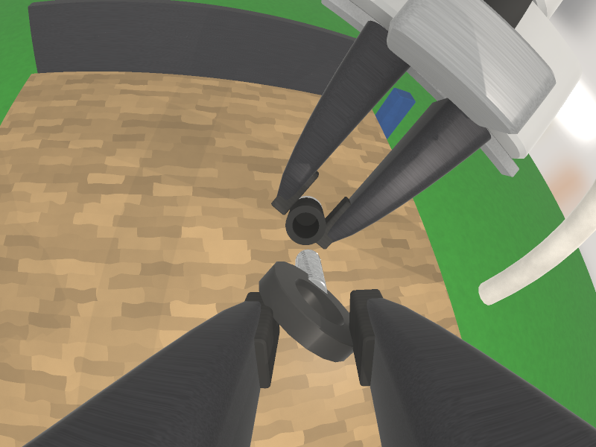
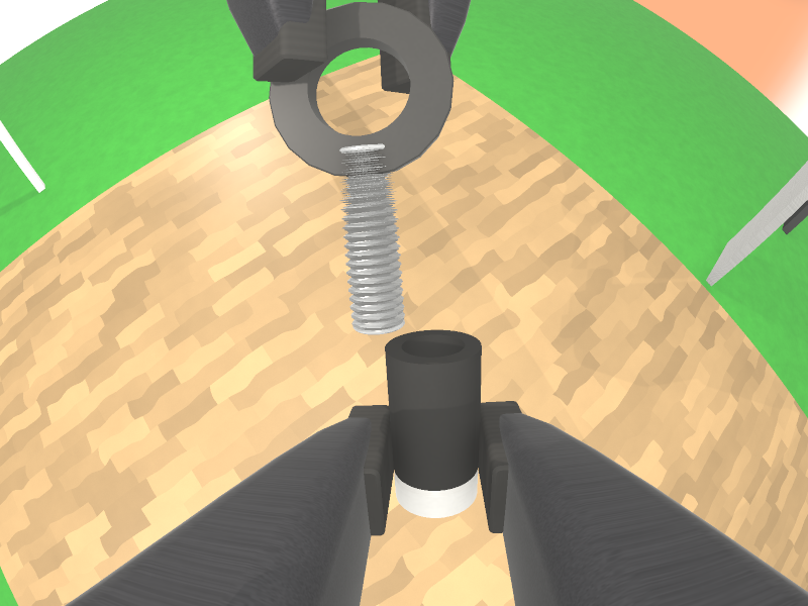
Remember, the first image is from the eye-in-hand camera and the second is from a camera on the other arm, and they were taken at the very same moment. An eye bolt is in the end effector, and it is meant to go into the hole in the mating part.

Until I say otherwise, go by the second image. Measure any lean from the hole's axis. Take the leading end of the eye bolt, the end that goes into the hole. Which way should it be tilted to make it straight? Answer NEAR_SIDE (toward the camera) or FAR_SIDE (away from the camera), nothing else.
NEAR_SIDE
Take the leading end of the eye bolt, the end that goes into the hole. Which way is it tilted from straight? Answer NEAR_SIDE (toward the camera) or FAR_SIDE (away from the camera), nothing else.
FAR_SIDE
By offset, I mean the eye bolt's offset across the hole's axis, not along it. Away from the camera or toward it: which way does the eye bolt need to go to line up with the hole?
toward
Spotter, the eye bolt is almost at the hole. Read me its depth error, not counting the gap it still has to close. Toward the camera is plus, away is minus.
-10.7 mm
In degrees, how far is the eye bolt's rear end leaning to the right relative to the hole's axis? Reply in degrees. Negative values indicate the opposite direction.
-1
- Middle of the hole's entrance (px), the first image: (305, 225)
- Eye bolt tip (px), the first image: (307, 260)
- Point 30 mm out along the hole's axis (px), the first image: (304, 248)
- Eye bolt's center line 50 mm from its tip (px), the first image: (313, 323)
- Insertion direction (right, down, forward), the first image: [0.04, -0.21, 0.98]
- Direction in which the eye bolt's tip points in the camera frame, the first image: [0.00, -0.19, 0.98]
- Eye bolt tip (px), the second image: (378, 325)
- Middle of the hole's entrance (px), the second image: (433, 345)
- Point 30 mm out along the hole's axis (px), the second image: (425, 152)
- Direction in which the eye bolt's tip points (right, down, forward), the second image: [0.06, 0.95, 0.30]
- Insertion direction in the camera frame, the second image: [0.05, 0.97, 0.26]
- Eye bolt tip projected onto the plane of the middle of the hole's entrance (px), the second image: (379, 327)
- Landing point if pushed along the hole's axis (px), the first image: (307, 260)
